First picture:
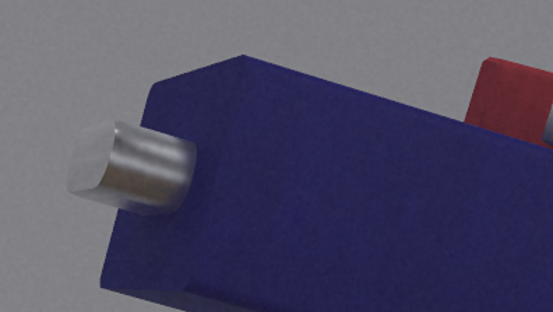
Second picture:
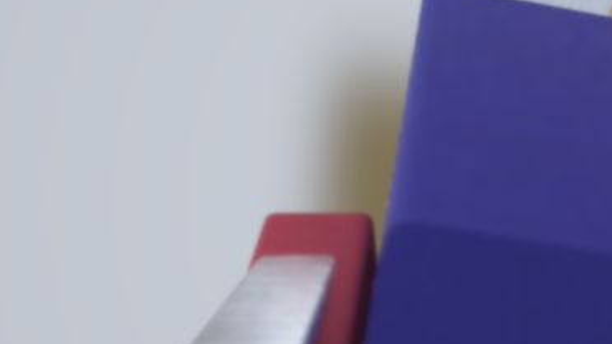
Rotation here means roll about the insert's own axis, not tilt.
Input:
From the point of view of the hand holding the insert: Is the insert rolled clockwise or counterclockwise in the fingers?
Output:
clockwise

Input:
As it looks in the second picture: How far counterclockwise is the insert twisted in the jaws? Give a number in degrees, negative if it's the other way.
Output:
-12.0
